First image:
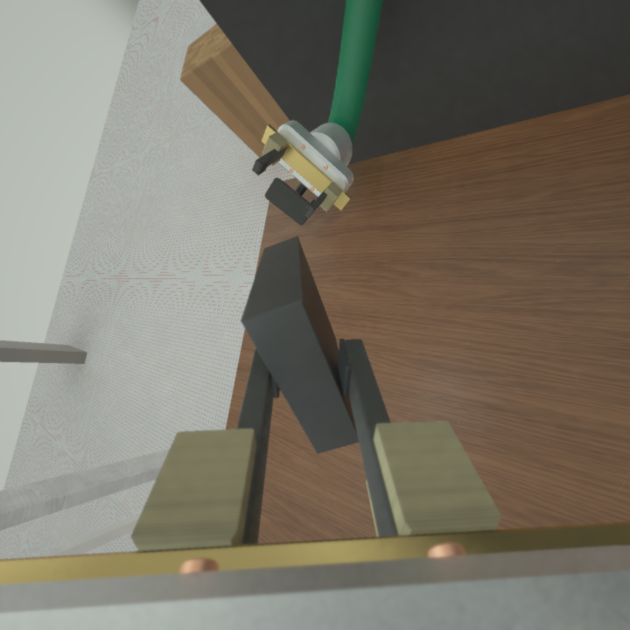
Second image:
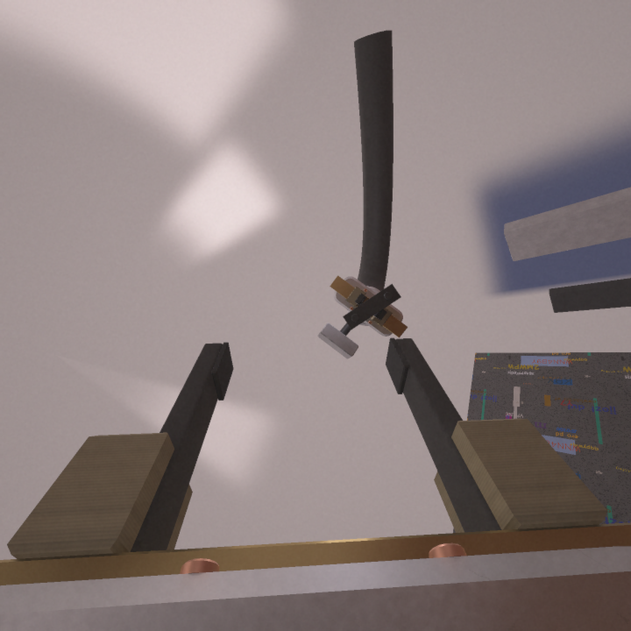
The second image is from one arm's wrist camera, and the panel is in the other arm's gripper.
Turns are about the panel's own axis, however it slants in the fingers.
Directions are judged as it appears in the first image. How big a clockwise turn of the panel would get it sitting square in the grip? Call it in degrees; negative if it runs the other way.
19
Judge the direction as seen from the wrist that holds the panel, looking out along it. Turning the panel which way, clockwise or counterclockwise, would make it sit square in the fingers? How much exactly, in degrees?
19° clockwise
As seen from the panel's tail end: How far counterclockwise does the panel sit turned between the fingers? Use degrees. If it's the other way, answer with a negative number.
19
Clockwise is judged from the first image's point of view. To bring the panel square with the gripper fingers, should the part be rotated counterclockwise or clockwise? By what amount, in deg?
19° clockwise
